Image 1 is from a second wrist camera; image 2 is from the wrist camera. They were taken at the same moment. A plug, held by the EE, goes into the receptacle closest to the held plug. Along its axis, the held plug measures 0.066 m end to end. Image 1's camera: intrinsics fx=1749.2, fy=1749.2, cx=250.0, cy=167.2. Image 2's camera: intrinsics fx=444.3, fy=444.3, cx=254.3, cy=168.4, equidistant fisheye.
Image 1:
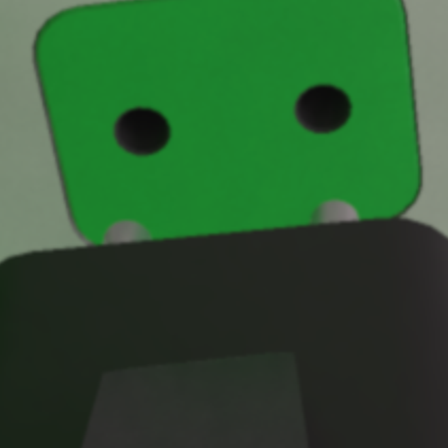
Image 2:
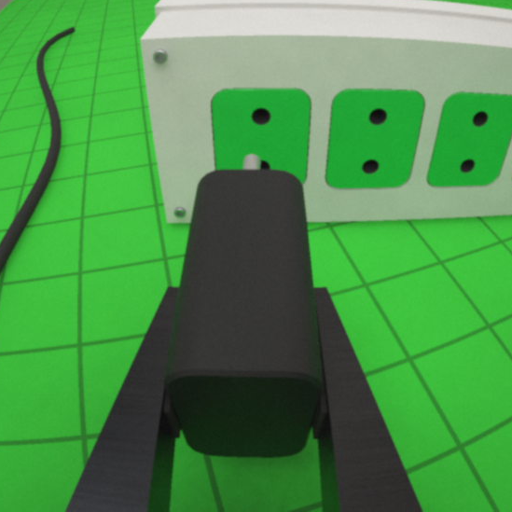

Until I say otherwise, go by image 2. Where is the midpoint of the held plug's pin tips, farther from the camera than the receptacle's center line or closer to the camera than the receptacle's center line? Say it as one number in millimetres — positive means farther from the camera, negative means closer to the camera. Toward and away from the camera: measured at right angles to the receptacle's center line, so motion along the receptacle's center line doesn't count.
0
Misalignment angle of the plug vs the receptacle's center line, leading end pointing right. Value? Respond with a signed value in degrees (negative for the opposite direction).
1
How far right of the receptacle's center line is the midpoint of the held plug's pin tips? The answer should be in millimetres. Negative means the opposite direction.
-3
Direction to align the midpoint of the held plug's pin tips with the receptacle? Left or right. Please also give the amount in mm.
Right, 3 mm
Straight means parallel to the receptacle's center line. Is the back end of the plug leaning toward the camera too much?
No
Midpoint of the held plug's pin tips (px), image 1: (230, 227)
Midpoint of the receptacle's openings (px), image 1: (232, 120)
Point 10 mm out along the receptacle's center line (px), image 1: (233, 171)
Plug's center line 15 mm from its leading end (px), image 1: (226, 325)
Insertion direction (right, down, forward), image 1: [-0.02, -0.53, 0.85]
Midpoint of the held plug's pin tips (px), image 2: (252, 188)
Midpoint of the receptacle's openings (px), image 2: (261, 143)
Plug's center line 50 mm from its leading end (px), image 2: (247, 349)
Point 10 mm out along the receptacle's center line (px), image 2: (261, 160)
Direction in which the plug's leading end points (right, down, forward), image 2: [0.02, -0.59, 0.81]
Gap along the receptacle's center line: 24 mm
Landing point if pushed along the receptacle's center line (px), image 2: (252, 143)
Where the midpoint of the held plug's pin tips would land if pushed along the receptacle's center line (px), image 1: (228, 97)
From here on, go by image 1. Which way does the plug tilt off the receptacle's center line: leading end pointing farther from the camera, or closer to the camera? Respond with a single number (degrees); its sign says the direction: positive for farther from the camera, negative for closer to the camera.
1
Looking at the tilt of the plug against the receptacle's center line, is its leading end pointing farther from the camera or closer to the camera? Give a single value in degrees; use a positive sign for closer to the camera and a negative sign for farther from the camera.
-1
